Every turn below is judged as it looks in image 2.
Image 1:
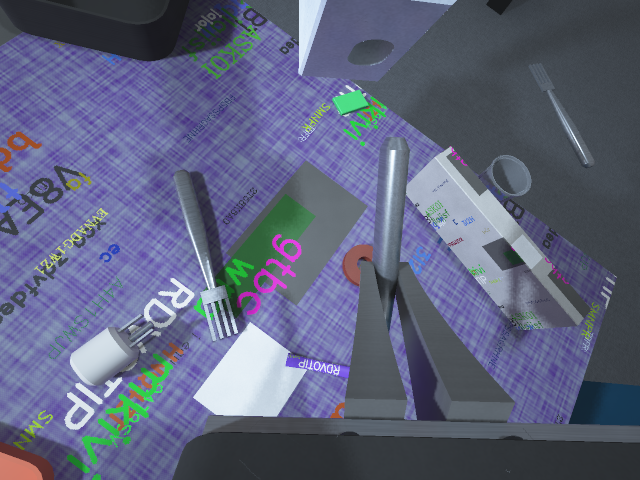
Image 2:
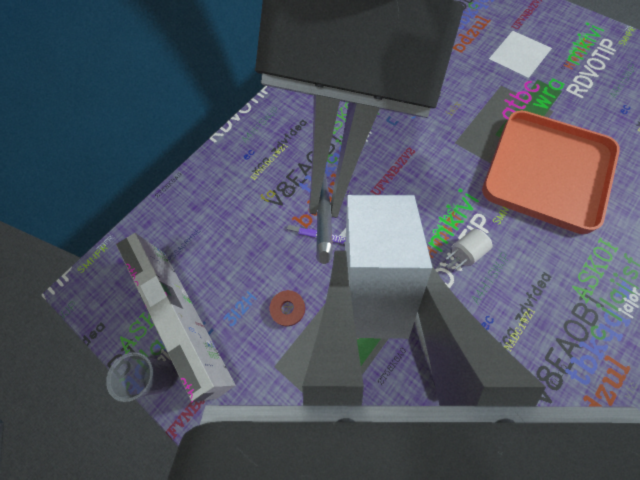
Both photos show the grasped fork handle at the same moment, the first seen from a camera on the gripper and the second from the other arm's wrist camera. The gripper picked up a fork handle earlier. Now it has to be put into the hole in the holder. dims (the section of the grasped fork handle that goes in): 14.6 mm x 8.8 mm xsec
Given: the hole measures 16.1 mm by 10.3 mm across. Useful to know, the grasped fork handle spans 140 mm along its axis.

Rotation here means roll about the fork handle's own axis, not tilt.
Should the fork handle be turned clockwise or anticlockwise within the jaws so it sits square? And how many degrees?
clockwise, 9 degrees
